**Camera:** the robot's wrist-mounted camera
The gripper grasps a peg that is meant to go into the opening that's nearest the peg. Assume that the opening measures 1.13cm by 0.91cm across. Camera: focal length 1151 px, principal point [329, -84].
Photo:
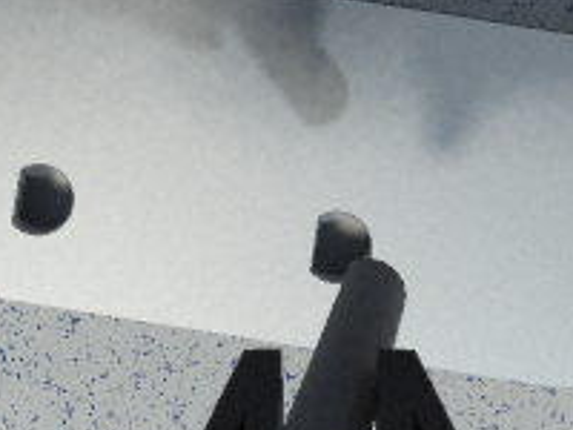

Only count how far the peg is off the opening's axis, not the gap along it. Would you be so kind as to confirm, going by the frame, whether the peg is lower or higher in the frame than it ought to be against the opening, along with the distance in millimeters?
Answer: Higher, 2.8 mm

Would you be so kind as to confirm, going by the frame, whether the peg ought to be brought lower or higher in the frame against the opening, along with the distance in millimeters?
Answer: Lower, 2.8 mm

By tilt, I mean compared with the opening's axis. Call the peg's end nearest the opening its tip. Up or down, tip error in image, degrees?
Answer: Up 7°

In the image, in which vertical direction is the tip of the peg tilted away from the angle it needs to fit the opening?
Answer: Up

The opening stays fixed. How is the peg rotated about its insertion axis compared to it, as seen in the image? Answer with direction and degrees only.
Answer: counterclockwise 9 degrees

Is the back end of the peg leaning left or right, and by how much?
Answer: Left, 10°

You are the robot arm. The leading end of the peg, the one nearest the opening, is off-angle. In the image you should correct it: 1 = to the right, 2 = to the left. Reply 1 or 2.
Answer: 2

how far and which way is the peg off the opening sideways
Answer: 4.3 mm right

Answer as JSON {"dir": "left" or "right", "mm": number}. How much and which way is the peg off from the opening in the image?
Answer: {"dir": "right", "mm": 4.3}
